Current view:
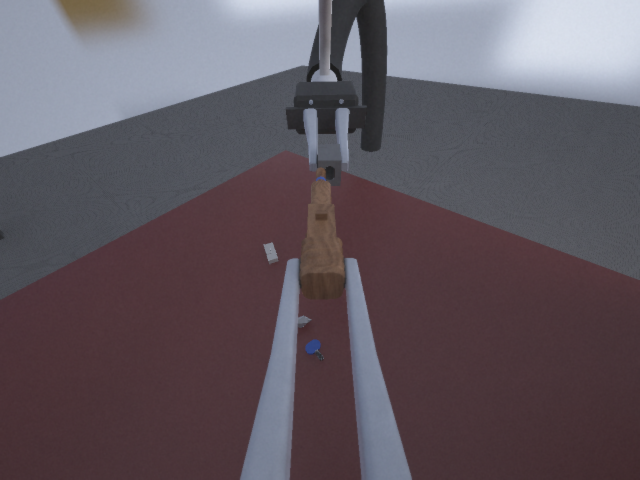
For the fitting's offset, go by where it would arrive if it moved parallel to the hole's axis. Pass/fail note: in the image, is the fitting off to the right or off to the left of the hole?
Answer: Off to the left
